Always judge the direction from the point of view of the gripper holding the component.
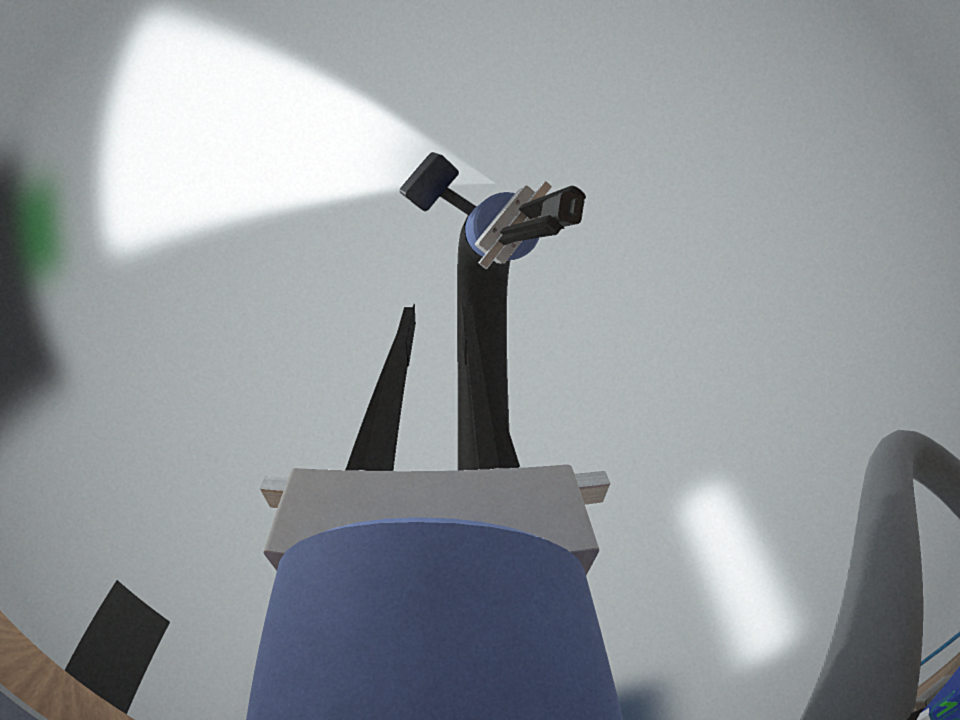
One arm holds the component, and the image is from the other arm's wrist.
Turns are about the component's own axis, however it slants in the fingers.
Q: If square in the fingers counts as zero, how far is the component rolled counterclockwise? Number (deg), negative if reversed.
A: -29
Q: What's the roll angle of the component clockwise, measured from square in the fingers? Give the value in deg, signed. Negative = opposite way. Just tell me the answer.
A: +29
